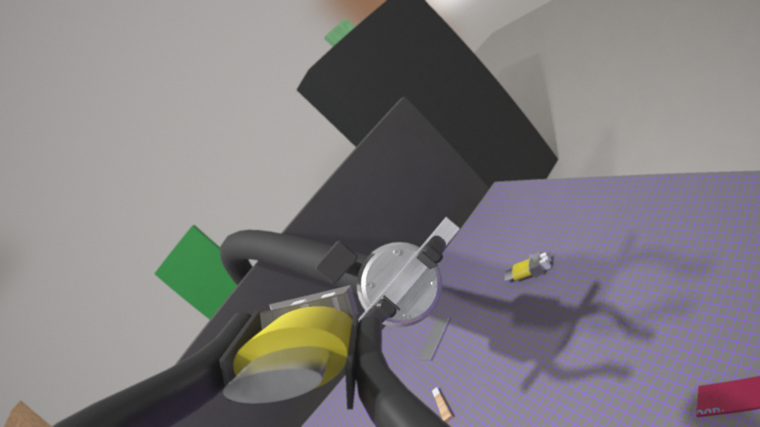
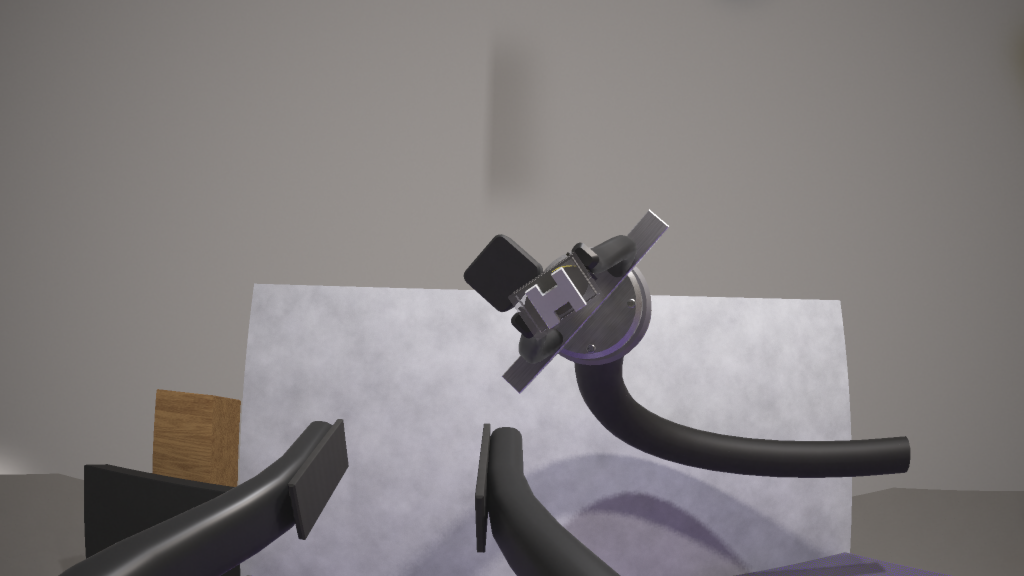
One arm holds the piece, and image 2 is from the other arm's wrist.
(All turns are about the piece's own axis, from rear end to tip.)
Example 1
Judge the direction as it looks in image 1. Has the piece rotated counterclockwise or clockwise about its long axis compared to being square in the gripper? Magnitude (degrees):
15° counterclockwise
